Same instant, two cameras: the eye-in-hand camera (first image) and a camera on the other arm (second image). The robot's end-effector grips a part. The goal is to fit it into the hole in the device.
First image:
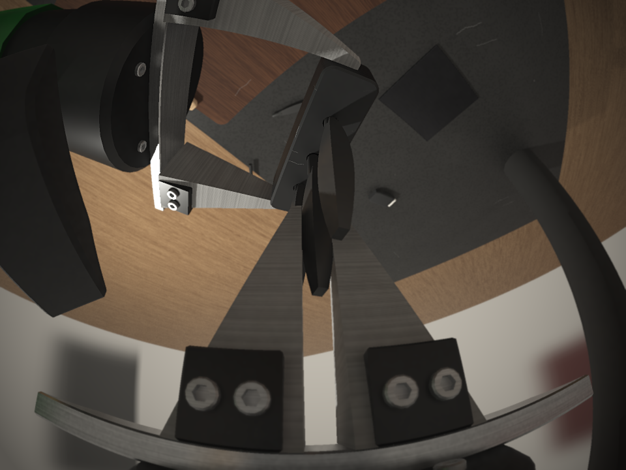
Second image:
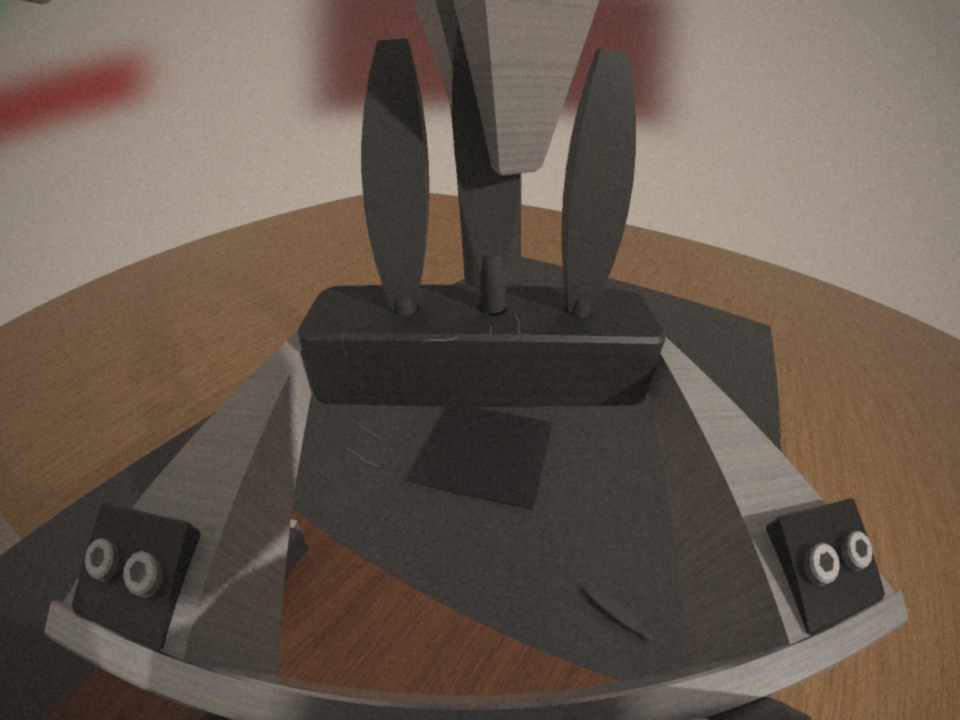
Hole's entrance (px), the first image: [313, 158]
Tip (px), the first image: [313, 159]
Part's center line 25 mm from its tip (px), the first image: [315, 204]
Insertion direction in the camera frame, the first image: [0.00, -0.80, 0.60]
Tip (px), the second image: [493, 307]
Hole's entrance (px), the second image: [492, 308]
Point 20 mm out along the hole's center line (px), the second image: [497, 203]
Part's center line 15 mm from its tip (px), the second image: [490, 230]
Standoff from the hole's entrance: 0.3 mm
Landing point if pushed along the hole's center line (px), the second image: [493, 308]
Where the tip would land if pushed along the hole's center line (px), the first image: [313, 158]
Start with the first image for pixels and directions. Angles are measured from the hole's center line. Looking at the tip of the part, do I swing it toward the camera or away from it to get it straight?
Toward
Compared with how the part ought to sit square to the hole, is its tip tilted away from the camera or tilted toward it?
Away from the camera
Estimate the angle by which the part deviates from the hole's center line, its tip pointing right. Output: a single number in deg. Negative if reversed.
-2
